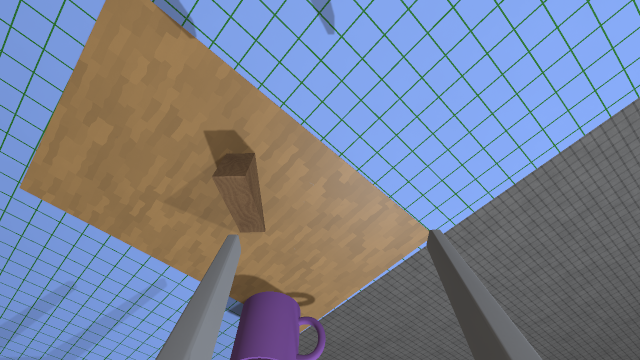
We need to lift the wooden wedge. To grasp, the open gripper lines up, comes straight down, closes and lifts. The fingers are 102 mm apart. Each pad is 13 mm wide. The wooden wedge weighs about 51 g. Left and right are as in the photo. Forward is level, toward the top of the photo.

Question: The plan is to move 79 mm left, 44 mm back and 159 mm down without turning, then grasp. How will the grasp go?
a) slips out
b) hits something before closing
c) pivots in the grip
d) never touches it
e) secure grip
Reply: e

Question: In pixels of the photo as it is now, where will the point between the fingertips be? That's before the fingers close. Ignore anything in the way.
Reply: (251, 173)

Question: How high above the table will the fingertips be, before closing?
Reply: 4 mm
